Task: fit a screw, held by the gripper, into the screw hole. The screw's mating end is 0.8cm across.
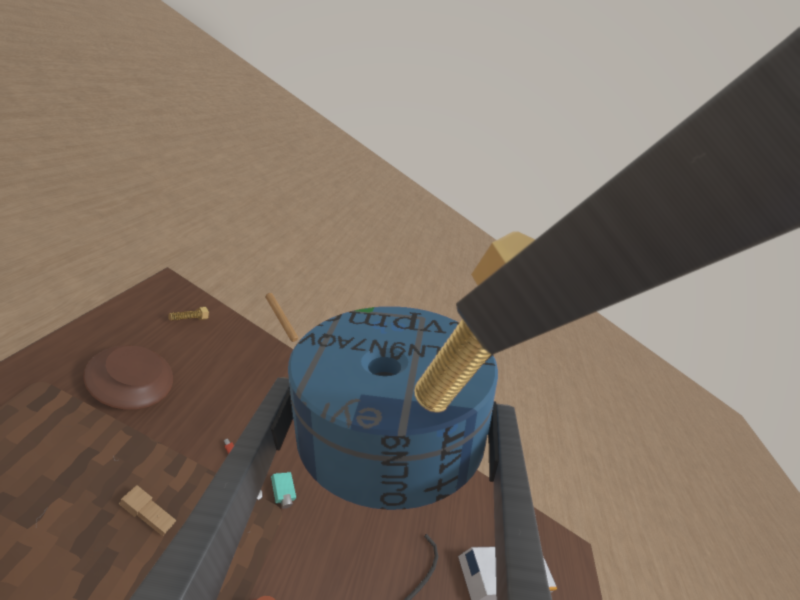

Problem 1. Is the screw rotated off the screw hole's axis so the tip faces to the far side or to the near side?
Far side

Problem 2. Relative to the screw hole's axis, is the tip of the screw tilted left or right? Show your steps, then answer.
Tip at (430,395)
10 mm back along its center line: (452,368)
If it were straight, that would be at (434,356)
The difference has a component of 18.0 px right
At about 5.16 px/mm, that's 18.0 / 5.16 = 3.5 mm
Its back end leans asin(3.5 / 10) = 20° that way, so its tip points left
=> Left

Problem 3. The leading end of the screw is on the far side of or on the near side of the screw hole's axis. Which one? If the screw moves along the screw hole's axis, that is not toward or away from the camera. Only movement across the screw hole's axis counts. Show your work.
Tip at (430,395), screw hole at (384,361)
Gap along the axis ≈ 4.1 mm
Pushed straight in, it lands at (429,410)
Its miss has a component of 46.6 px to the near side
Scale that way ≈ 2.83 px/mm
Offset = 46.6 / 2.83 = 16.5 mm
=> Near side

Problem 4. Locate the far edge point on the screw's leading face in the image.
(432,381)

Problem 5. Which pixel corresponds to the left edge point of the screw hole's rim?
(368,360)

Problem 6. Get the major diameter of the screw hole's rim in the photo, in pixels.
34 px

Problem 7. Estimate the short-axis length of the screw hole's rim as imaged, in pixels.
20 px

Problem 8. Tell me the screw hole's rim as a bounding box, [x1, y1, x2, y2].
[368, 351, 401, 371]

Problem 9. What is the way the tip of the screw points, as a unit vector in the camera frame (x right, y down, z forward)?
[-0.35, 0.68, 0.64]

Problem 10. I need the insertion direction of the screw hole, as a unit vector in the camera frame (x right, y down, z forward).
[-0.02, 0.88, 0.48]

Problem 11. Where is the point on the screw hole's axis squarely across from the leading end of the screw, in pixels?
(385,347)
